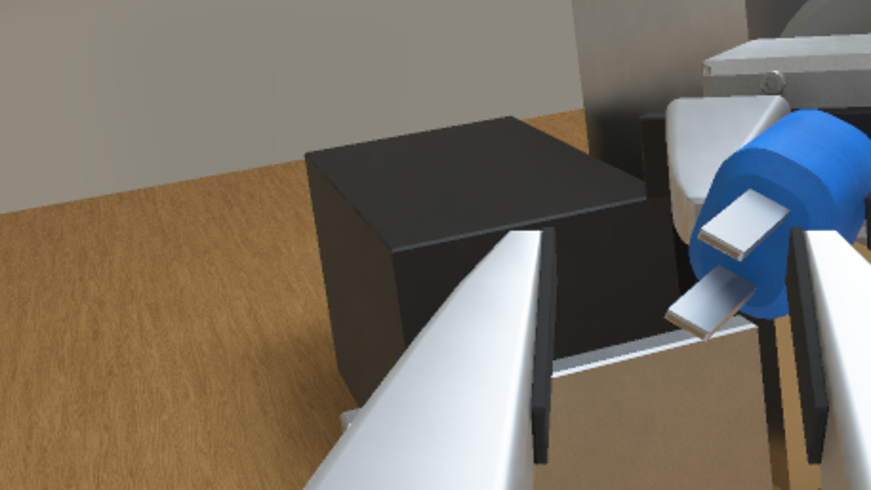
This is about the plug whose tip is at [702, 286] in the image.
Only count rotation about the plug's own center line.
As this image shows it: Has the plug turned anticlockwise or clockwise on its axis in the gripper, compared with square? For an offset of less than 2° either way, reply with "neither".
clockwise
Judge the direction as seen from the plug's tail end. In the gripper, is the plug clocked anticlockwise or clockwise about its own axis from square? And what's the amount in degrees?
28° anticlockwise
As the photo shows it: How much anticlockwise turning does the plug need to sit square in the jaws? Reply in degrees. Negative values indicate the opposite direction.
28
